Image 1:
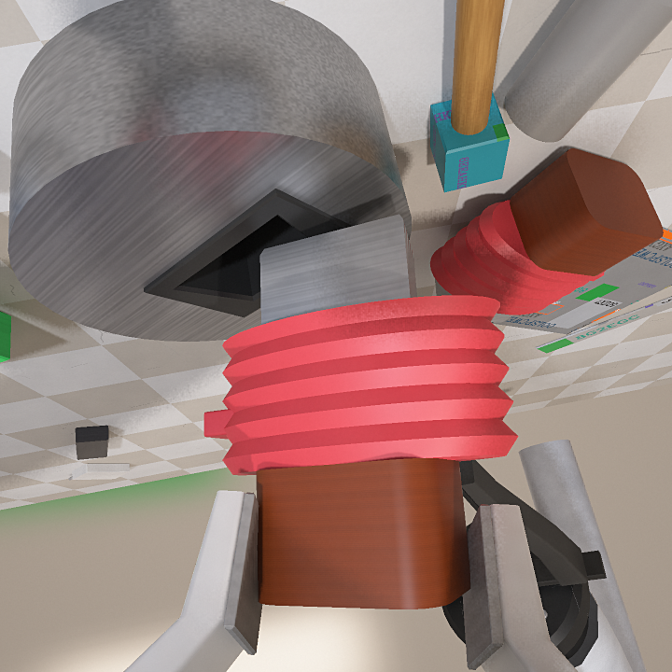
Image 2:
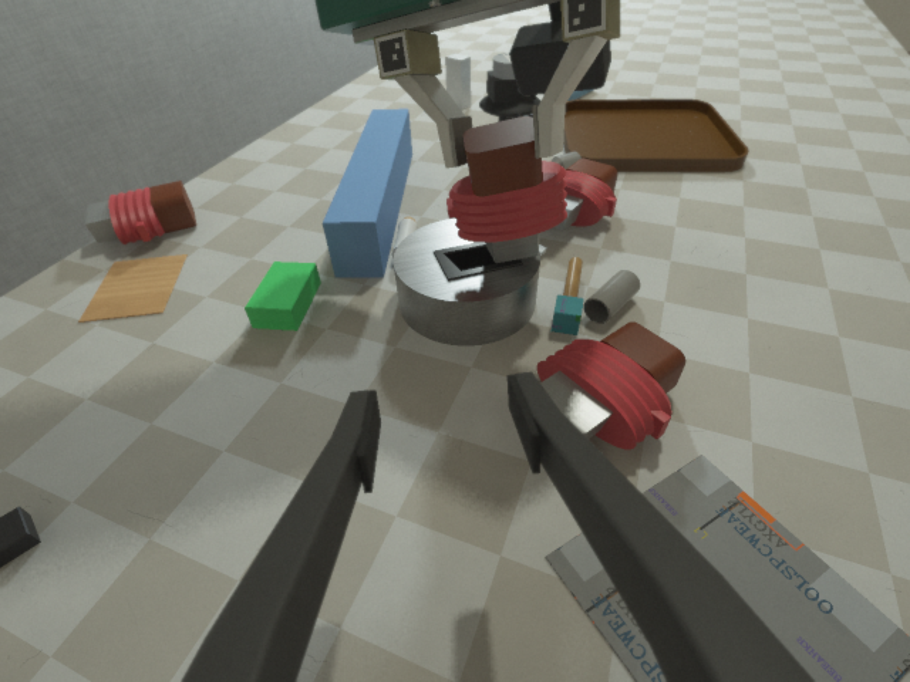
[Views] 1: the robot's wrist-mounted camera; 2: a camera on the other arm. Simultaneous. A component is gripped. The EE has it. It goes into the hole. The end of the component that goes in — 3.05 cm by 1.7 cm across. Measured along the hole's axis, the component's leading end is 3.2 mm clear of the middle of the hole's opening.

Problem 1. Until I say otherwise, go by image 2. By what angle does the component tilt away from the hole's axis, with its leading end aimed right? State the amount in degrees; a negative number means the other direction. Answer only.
9
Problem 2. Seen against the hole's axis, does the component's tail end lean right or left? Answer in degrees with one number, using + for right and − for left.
-9
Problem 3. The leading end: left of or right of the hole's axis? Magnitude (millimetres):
20 mm right
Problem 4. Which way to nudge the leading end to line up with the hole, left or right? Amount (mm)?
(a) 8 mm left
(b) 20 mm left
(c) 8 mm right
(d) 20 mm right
b
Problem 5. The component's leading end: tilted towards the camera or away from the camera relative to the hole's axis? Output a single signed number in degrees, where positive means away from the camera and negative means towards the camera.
4
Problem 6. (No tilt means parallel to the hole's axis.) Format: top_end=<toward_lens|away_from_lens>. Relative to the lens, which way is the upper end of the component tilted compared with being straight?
top_end=toward_lens
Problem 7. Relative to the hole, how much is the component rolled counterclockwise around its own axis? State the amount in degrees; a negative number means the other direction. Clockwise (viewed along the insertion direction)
-15
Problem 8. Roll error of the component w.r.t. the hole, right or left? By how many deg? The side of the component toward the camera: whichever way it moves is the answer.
15° left
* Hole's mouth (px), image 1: (257, 267)
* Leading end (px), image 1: (345, 247)
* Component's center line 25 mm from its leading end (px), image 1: (353, 366)
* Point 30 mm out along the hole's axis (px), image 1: (277, 398)
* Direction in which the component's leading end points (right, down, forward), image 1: [-0.05, -0.96, 0.26]
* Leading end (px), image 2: (514, 250)
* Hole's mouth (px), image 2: (477, 256)
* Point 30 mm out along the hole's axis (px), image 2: (477, 207)
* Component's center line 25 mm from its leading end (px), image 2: (509, 211)
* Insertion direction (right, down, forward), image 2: [0.04, 0.71, 0.70]
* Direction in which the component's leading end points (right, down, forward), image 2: [0.20, 0.66, 0.72]
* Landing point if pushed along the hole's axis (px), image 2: (514, 255)
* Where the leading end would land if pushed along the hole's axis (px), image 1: (342, 233)
